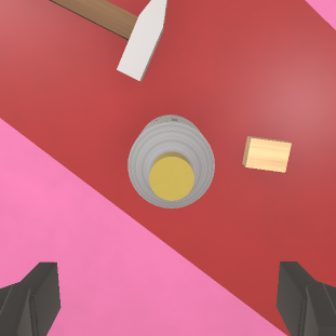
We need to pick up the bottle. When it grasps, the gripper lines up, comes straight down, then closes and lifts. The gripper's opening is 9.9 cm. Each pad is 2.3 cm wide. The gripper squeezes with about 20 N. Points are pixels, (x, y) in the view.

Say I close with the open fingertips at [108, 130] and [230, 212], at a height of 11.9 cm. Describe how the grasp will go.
It's held firmly, and lifts cleanly.
